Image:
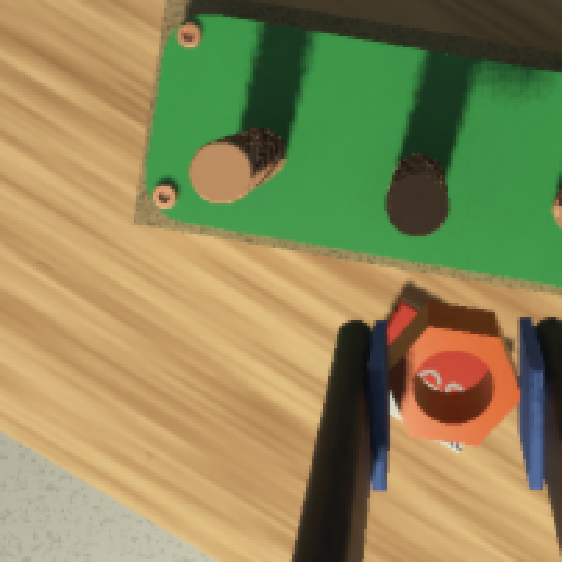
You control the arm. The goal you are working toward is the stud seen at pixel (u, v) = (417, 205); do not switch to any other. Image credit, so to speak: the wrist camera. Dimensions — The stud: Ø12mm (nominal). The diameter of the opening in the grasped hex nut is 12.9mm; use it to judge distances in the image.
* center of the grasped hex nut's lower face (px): (451, 357)
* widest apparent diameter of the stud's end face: 63 px
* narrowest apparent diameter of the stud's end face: 62 px
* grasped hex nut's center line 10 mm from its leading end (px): (453, 386)
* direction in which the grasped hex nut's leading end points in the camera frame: [0.01, -0.23, 0.97]
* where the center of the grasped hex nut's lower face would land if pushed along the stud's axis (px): (449, 335)
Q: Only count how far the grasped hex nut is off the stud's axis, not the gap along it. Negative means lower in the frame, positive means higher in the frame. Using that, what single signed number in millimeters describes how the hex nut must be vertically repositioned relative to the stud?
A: +23.8 mm
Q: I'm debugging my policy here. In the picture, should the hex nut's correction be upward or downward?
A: Upward
